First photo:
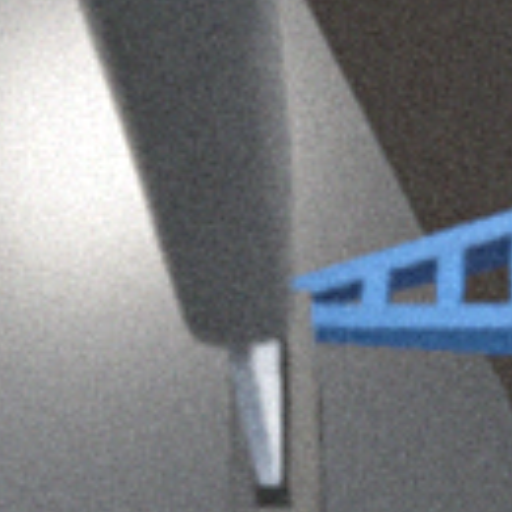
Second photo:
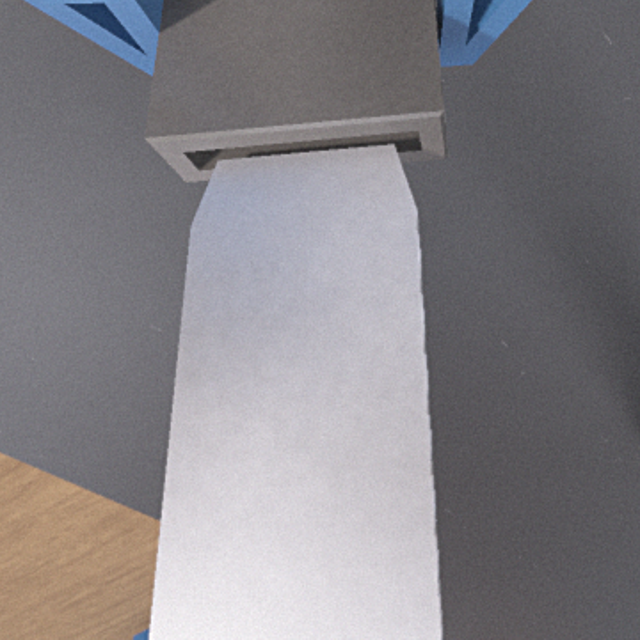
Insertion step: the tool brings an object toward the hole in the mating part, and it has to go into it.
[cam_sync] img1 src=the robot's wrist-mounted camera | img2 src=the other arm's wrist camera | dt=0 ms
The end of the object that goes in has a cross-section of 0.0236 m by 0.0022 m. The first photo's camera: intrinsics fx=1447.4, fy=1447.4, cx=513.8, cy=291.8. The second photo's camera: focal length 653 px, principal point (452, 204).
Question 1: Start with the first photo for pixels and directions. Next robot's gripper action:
It's lined up and straight, so push it straight in.
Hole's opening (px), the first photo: (271, 406)
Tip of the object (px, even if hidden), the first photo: (273, 407)
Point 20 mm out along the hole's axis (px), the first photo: (260, 355)
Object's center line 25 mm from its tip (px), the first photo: (260, 340)
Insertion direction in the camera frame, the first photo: [-0.09, 0.36, 0.93]
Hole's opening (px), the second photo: (305, 151)
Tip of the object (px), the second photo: (307, 154)
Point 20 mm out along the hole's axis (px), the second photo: (302, 327)
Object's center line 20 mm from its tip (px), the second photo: (303, 332)
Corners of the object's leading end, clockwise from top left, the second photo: (217, 160), (394, 144), (395, 149), (221, 165)
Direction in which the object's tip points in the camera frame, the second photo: [-0.08, -0.90, 0.42]
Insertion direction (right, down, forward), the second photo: [-0.08, -0.91, 0.42]
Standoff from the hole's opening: 0.6 mm
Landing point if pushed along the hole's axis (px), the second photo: (307, 150)
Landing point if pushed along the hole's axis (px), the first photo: (273, 408)
